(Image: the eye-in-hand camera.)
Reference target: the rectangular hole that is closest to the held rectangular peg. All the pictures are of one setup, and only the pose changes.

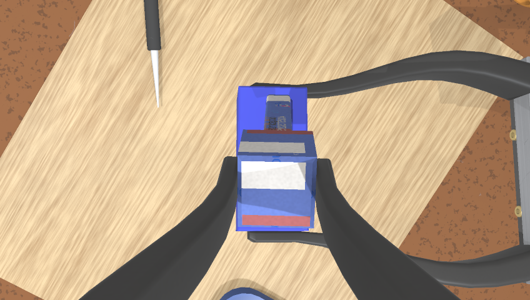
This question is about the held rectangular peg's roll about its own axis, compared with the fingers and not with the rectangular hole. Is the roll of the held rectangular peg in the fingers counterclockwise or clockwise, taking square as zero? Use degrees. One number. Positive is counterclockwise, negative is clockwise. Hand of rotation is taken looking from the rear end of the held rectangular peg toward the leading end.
0

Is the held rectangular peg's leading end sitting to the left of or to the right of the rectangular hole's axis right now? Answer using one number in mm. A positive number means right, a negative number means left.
-1.5

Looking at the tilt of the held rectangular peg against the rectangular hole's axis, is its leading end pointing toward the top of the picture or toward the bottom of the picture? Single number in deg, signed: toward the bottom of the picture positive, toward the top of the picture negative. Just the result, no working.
-28

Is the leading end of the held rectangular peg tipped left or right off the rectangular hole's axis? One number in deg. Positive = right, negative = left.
6

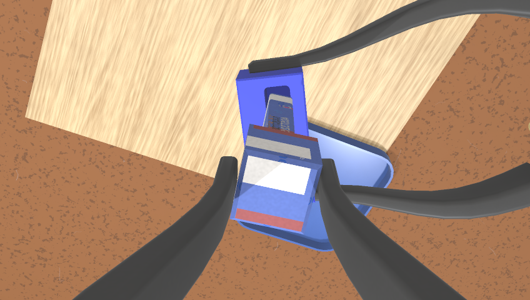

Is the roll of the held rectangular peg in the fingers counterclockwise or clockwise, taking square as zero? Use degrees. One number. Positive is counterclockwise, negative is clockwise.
-11

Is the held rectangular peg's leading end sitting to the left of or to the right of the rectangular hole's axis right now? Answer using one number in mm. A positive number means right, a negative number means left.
-0.2

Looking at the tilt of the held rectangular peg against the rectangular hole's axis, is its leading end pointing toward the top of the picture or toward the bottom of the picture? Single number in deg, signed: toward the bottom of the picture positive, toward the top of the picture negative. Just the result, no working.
-2

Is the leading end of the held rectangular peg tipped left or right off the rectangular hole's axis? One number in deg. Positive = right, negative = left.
0
